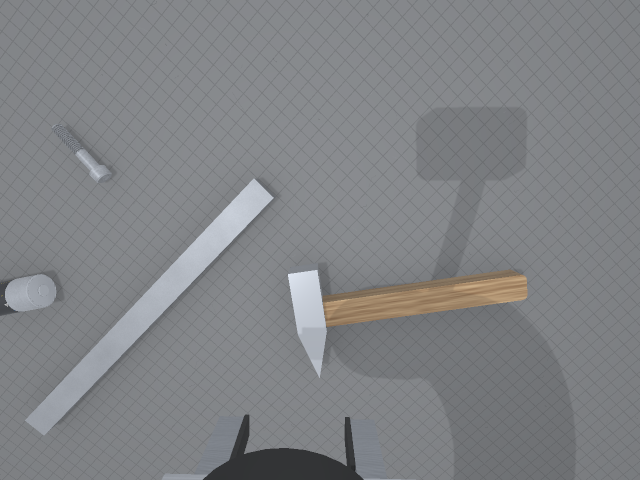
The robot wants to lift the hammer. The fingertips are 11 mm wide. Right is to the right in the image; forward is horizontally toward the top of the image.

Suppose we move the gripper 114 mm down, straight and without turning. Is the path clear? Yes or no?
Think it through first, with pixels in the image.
Path of the gripper's tip: (297, 425) to (307, 329)
Height above the table: 108 mm to -6 mm
After 109 mm, a finger hits the table at (336, 326).
Answer: No

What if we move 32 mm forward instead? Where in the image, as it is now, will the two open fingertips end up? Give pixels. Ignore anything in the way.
(247, 365) and (345, 368)

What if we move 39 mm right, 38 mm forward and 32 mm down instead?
(325, 327) and (408, 329)
